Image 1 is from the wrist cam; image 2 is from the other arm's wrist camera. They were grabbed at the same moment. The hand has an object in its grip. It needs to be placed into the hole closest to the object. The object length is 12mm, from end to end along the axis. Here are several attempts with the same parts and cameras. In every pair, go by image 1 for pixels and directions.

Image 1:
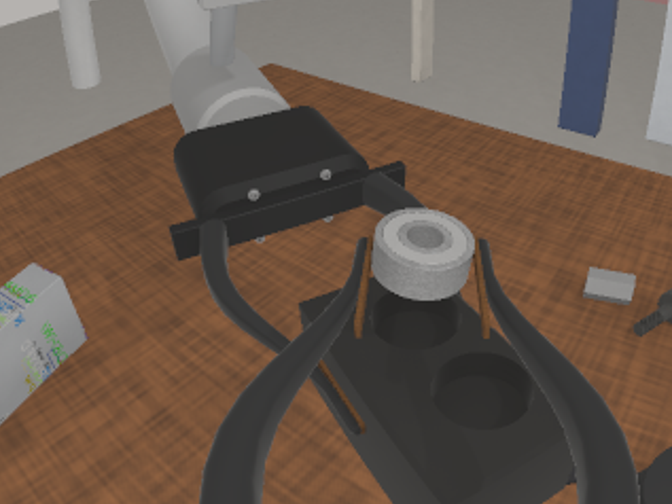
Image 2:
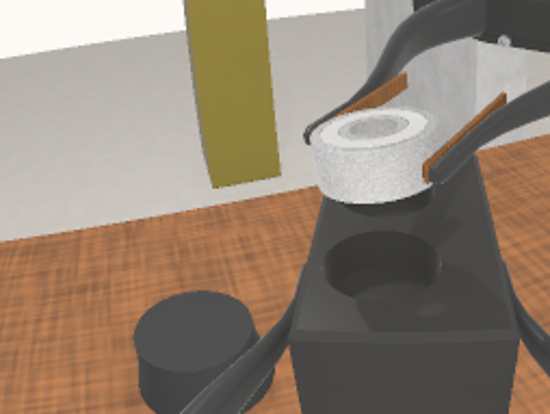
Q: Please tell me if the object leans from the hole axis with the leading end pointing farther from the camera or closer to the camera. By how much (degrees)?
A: 0 deg
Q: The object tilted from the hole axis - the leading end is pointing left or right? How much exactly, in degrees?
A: Left, 7 deg
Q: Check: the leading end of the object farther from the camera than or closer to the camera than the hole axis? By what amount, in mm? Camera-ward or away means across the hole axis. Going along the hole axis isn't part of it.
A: Closer, 2.3 mm
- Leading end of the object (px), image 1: (419, 267)
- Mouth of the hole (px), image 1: (415, 316)

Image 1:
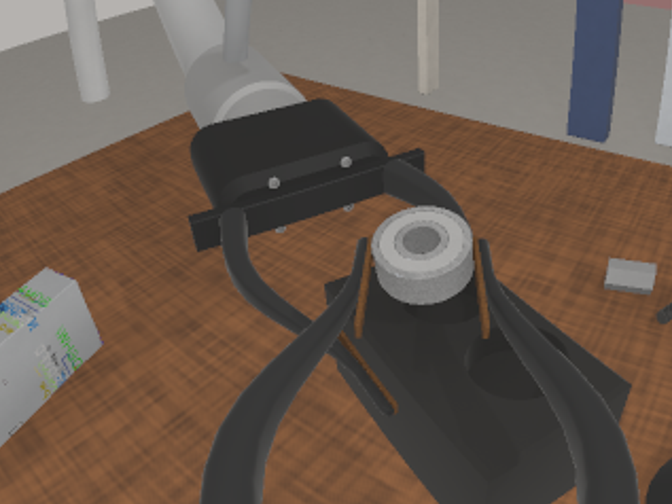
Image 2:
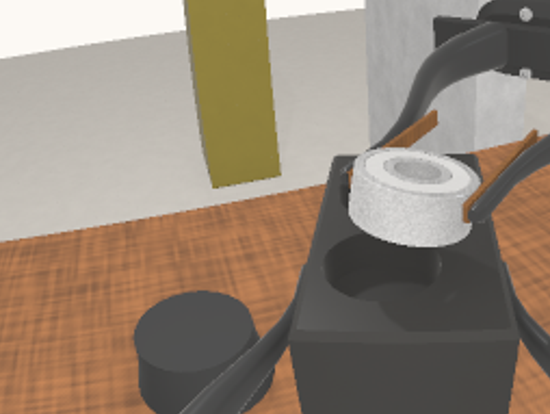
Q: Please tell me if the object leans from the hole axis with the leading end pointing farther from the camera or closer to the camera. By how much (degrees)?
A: Farther, 10 deg
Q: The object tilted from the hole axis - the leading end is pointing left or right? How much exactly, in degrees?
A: Right, 4 deg
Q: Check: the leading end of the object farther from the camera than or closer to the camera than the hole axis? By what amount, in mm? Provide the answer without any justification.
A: Closer, 3.7 mm
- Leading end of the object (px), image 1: (425, 266)
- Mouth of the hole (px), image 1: (444, 292)
